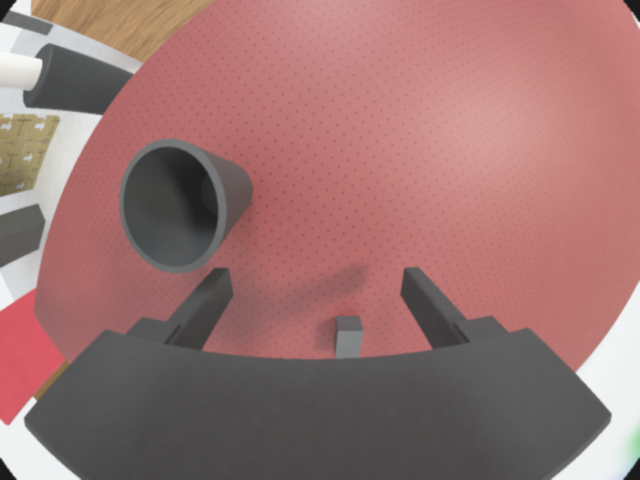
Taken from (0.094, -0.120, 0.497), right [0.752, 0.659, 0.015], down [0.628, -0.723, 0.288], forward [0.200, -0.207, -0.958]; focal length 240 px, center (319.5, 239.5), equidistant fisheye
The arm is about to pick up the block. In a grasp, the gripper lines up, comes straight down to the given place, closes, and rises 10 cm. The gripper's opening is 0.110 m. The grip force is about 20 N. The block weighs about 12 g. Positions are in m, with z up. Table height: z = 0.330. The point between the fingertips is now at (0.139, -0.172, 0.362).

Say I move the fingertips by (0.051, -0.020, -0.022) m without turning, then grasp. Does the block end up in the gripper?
Yes

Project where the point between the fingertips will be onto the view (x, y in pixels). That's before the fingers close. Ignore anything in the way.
(348, 323)
